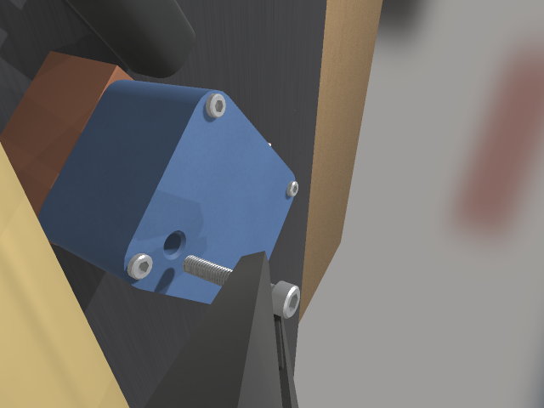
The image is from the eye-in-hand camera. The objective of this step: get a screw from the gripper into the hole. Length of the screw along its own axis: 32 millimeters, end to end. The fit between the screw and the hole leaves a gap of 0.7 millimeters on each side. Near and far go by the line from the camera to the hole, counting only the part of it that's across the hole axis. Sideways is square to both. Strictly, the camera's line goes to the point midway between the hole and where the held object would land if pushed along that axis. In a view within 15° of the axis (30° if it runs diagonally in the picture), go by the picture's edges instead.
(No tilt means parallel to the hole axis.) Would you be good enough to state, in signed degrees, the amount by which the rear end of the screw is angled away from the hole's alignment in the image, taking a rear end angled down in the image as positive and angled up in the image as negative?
-3°

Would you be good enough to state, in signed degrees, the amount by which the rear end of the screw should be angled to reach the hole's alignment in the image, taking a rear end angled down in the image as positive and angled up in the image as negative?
+3°

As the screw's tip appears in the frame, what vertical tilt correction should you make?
Tip tilted up

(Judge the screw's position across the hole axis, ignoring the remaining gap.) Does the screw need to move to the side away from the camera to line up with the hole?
No

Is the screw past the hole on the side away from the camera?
Yes

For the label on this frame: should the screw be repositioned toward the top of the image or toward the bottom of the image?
Top
